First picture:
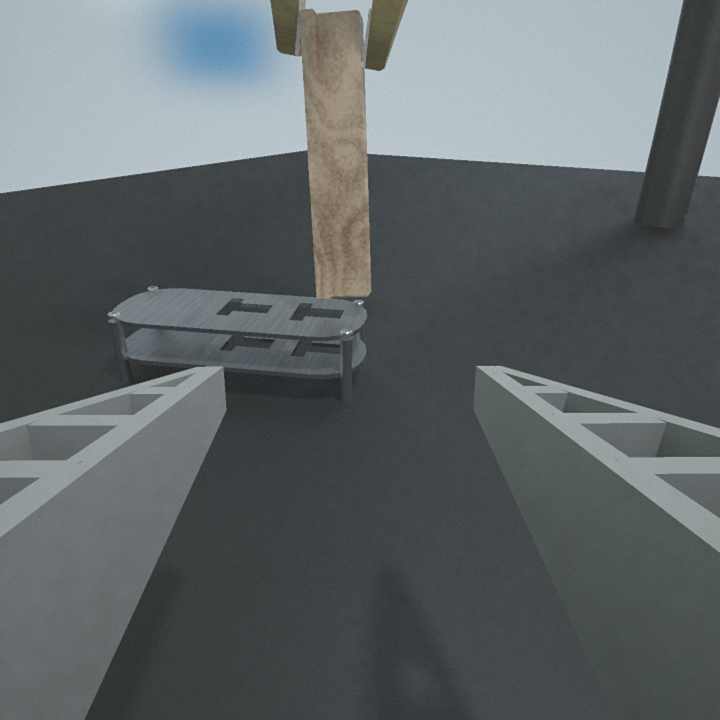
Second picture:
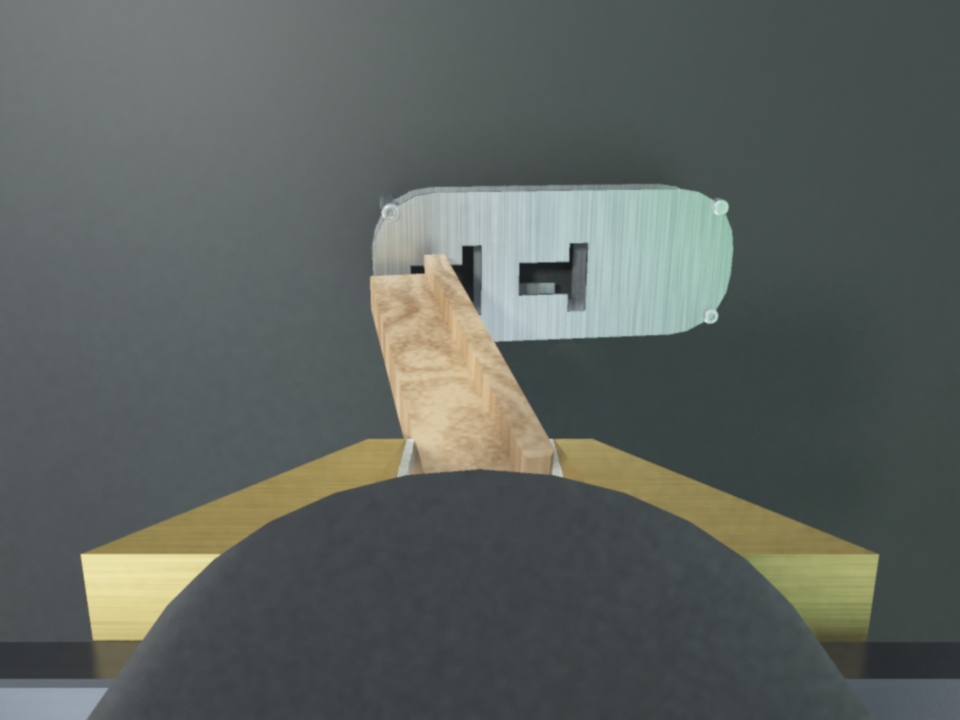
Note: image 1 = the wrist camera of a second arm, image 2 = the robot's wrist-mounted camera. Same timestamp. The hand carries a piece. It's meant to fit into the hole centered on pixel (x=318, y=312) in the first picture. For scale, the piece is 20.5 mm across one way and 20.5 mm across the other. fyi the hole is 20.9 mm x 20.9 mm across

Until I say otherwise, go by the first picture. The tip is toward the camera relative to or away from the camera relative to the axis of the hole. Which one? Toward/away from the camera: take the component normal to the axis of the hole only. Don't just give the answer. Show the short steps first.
The first picture: tip at [345, 295], hole at [318, 312]
The second picture: tip at [407, 289], hole at [446, 281]
Let g be the gap along the axis, d the offset away from the first picture's camera, and s the offset to the right in the first picture
s ≈ 11.7 mm
In the first picture it looks 7.2 mm out along the axis: 0.93 g + 0.36 d - 0.01 s = 7.2
In the second picture it looks -2.7 mm out along the axis: 0.23 g + 0.94 d - 0.24 s = -2.7
Solving: g = 8.6 mm, d = -2.0 mm
Answer: toward

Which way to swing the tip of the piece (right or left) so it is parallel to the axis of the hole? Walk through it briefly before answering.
Tip at [345, 295]
50 mm back along its center line: [340, 170]
If it were straight, that would be at [346, 170]
The difference has a component of 6.2 px left
At about 2.58 px/mm, that's 6.2 / 2.58 = 2.4 mm
Its back end leans asin(2.4 / 50) = 3° that way, so its tip points right
Answer: left

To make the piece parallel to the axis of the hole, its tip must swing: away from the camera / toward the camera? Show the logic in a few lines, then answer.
If it were straight, the piece would be seen about 71° from end-on
It's seen about 79° from end-on
Its back end leans 79 - 71 = 8° away from the camera, so its tip points toward the camera
Answer: away

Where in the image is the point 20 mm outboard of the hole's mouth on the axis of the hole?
[317, 267]

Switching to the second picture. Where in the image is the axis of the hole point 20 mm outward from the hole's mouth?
[454, 296]

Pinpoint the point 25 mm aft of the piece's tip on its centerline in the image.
[420, 324]

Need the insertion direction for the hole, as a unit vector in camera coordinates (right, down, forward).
[-0.14, -0.30, 0.94]

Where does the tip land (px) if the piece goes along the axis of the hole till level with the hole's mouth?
[405, 283]

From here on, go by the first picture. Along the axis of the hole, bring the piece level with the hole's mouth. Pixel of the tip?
[345, 314]

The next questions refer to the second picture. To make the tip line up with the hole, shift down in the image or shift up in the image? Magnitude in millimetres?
0.2 mm up
